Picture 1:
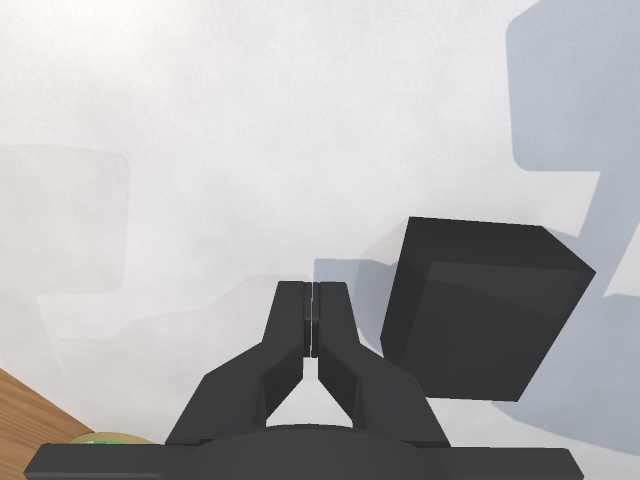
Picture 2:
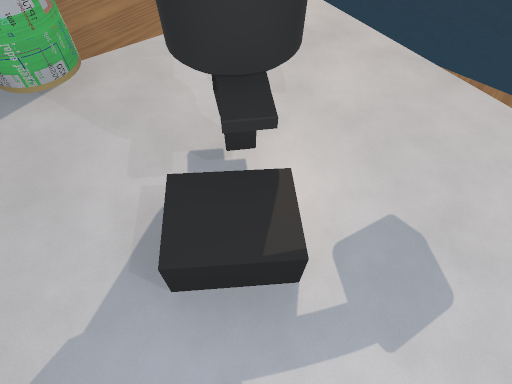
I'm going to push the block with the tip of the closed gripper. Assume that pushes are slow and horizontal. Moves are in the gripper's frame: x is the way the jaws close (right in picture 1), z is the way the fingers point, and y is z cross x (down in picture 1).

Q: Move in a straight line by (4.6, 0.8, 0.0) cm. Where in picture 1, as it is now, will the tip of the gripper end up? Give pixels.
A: (436, 320)

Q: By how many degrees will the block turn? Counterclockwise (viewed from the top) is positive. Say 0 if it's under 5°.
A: 0
